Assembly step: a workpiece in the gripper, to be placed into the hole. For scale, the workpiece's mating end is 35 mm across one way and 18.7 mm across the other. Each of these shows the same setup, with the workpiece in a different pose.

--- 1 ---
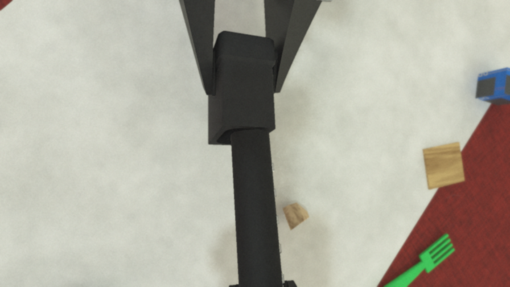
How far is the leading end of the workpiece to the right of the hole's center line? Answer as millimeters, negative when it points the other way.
6.1
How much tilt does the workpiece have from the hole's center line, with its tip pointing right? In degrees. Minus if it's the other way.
-2
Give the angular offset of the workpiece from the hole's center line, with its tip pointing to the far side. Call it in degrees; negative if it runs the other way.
3
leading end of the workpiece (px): [250, 139]
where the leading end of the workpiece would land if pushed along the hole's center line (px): [250, 136]

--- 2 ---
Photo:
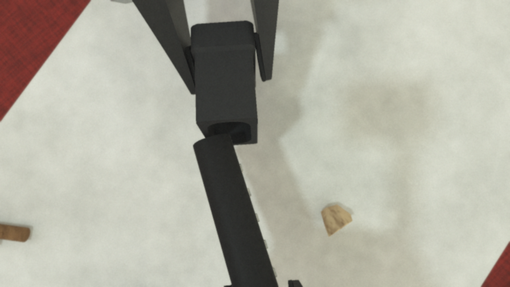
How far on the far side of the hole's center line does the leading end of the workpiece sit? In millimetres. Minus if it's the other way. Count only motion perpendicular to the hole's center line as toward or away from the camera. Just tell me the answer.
12.0
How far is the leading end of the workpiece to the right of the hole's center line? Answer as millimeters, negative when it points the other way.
-9.2
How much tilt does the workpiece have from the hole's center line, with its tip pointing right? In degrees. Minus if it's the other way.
-14
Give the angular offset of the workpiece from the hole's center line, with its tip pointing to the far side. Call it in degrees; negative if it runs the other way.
2
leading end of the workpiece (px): [212, 146]
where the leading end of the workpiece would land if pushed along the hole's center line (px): [212, 141]

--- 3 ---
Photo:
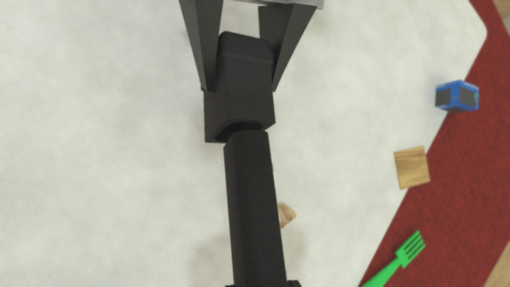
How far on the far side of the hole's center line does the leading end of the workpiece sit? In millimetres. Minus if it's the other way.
-4.0
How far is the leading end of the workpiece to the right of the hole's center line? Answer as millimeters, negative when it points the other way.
3.4
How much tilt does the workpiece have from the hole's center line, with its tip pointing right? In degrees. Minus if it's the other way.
-2
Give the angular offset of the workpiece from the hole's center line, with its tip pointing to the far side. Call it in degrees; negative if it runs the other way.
2
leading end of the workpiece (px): [244, 141]
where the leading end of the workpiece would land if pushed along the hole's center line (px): [243, 130]

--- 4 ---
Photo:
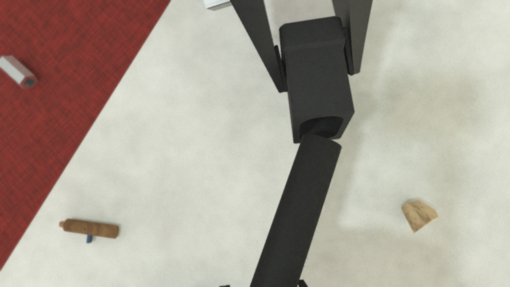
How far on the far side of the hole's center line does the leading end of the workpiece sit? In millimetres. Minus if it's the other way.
5.9
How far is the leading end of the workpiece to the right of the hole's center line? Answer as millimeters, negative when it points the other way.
-1.2
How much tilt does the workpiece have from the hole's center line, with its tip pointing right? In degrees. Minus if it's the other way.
25
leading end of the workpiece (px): [319, 146]
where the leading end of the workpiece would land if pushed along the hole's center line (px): [317, 133]

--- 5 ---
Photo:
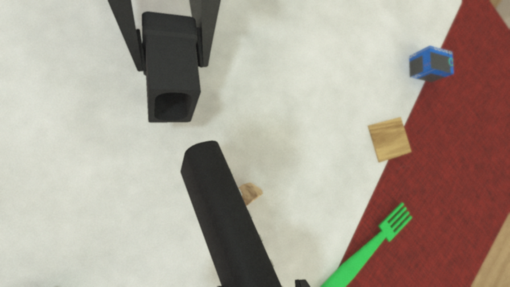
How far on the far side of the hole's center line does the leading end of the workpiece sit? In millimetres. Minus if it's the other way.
1.8
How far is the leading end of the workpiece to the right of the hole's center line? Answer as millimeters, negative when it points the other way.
11.8
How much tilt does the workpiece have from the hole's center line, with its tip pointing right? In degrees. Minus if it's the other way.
-14
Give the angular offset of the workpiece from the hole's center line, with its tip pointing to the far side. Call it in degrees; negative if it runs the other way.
11
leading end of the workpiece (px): [198, 158]
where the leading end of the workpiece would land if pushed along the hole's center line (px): [193, 108]

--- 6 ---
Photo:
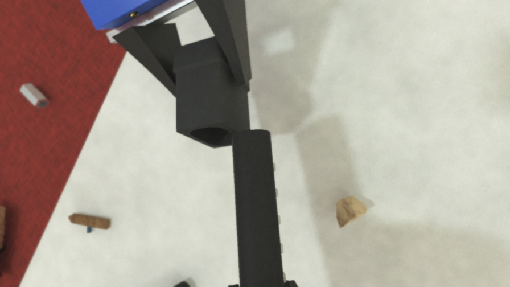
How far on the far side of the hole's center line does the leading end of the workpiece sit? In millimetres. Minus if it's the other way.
-9.2
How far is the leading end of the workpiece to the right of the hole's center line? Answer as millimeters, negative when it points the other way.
17.5
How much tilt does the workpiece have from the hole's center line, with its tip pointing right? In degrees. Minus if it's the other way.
0
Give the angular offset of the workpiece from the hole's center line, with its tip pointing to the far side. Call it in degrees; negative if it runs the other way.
0
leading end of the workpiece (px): [250, 139]
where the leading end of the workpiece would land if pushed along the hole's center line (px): [249, 130]

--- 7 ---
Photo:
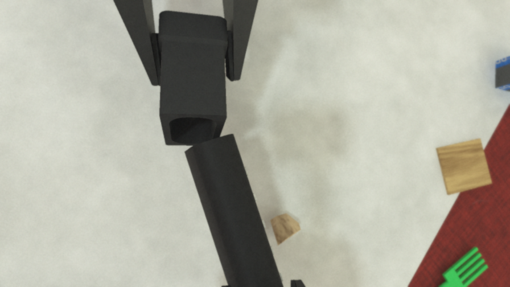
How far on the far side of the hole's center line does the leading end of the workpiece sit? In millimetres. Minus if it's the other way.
0.4
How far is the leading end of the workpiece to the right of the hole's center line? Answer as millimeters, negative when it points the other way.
6.5
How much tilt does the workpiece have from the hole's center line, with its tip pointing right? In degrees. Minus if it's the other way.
-17
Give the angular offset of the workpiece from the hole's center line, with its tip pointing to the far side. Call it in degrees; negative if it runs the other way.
-13
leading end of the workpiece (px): [207, 143]
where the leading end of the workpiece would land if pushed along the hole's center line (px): [207, 132]

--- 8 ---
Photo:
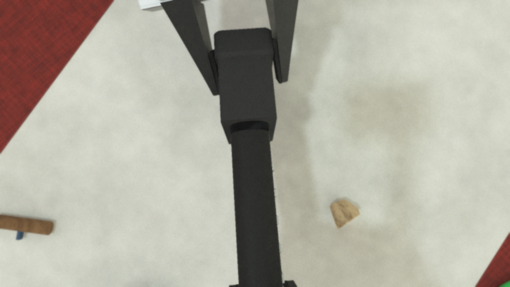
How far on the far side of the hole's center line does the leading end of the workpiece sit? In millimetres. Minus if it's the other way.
0.0
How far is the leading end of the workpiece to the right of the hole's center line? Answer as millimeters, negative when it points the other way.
0.0
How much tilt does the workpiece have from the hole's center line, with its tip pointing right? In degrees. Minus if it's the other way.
0
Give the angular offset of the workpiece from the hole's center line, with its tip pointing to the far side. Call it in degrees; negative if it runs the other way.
0
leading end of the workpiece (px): [250, 139]
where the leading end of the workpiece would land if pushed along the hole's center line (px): [249, 132]
